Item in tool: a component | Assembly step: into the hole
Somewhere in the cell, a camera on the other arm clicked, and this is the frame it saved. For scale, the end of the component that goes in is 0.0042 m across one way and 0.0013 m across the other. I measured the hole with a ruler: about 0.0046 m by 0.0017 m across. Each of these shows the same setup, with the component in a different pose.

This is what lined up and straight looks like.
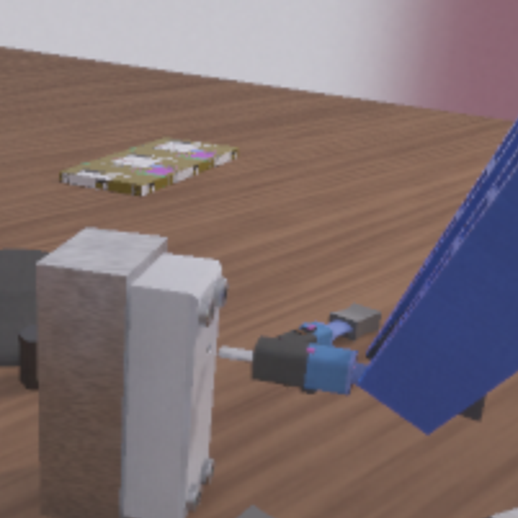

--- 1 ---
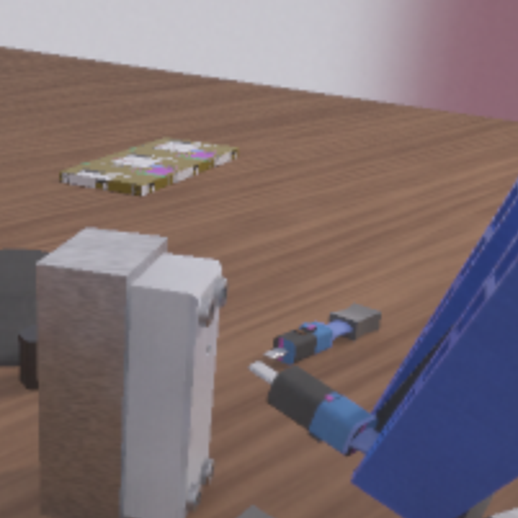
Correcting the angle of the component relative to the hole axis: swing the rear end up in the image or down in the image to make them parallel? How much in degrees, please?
Up, 22°
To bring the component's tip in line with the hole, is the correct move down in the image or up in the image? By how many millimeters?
Up, 1.8 mm
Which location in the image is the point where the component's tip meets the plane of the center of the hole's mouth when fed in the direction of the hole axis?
[208, 357]

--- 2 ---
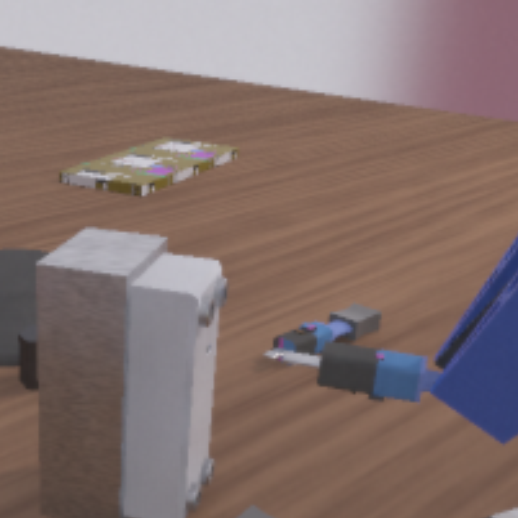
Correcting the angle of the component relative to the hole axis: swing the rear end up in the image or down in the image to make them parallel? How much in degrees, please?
0°
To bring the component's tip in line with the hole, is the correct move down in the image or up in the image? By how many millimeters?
Down, 1.1 mm
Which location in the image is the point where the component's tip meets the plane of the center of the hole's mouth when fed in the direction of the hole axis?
[210, 344]

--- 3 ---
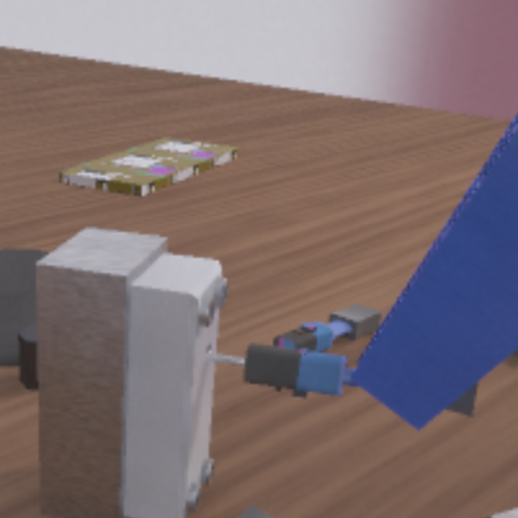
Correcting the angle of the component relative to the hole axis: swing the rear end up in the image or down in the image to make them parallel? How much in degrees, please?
Down, 1°
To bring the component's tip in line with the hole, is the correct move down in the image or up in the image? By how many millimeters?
Up, 1.6 mm
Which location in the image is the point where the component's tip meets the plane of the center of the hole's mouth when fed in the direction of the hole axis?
[207, 356]

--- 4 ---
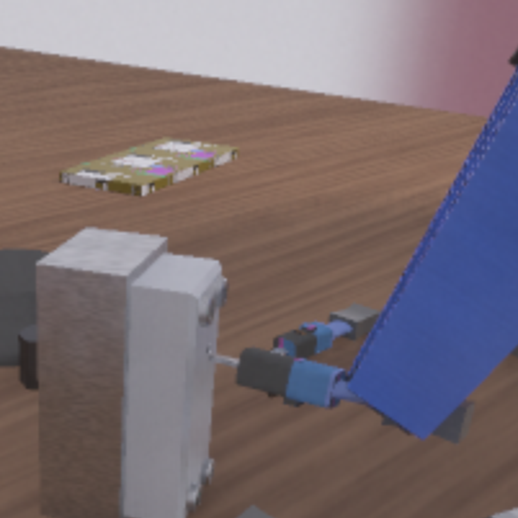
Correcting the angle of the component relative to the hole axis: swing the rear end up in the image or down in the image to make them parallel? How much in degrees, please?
Up, 5°
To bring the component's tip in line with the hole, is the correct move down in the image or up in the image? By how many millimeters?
Up, 1.5 mm
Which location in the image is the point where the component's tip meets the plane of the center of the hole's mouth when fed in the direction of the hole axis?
[208, 356]

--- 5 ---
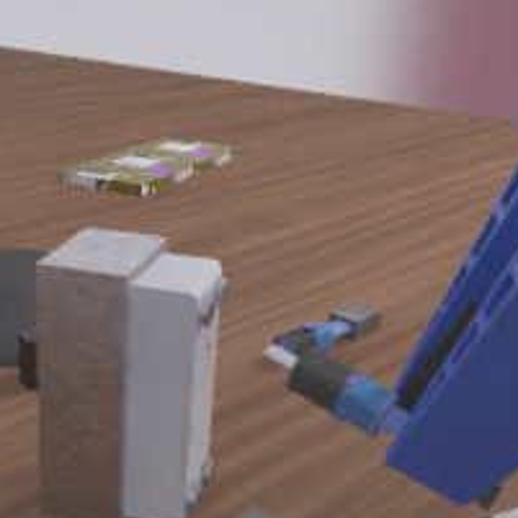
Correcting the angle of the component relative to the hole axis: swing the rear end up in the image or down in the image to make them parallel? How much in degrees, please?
Up, 20°
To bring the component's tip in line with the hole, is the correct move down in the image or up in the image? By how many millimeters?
Down, 2.2 mm
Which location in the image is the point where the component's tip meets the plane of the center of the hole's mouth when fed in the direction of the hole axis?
[211, 340]

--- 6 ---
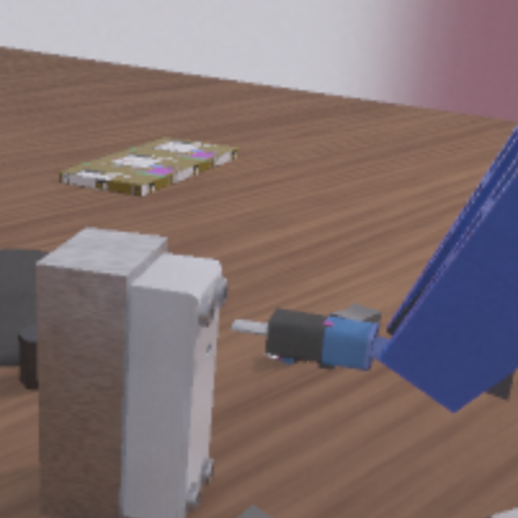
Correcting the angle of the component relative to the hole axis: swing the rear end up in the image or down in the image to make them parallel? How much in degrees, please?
Up, 1°
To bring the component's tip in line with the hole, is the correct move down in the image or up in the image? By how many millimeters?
Down, 6.2 mm
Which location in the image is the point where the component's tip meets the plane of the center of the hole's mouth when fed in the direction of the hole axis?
[205, 320]
